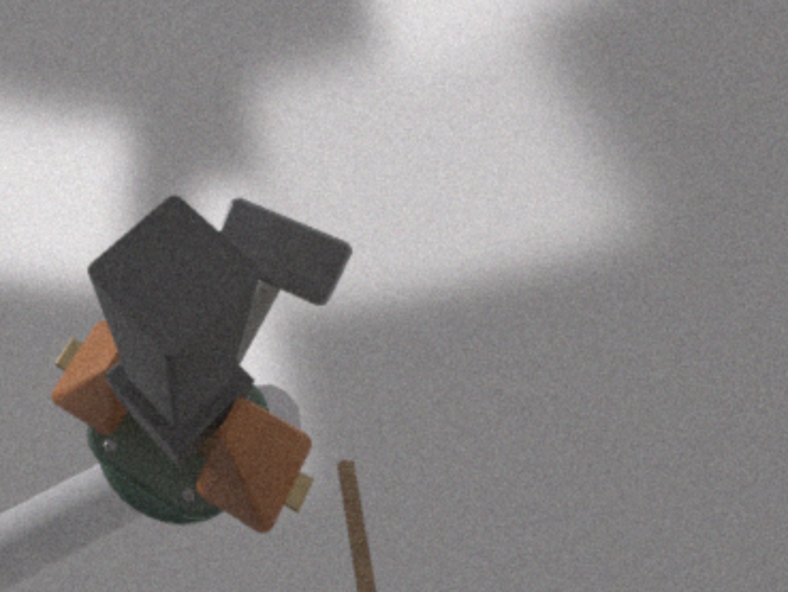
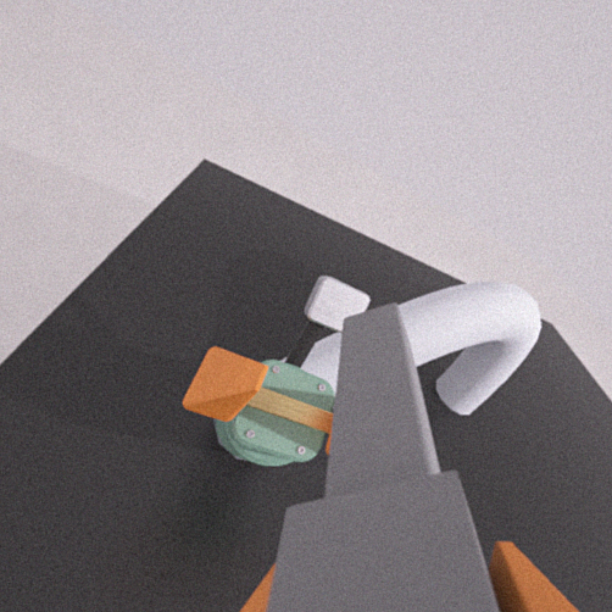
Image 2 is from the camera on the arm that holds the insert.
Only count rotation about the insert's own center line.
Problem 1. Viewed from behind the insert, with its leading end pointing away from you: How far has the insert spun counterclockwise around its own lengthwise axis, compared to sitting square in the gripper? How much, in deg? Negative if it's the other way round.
17
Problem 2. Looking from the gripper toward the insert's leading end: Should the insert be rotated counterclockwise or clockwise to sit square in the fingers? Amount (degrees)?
17° clockwise
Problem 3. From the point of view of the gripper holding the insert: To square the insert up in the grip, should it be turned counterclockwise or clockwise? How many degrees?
17° clockwise
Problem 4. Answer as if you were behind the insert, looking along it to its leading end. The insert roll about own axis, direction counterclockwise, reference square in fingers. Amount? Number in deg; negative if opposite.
17
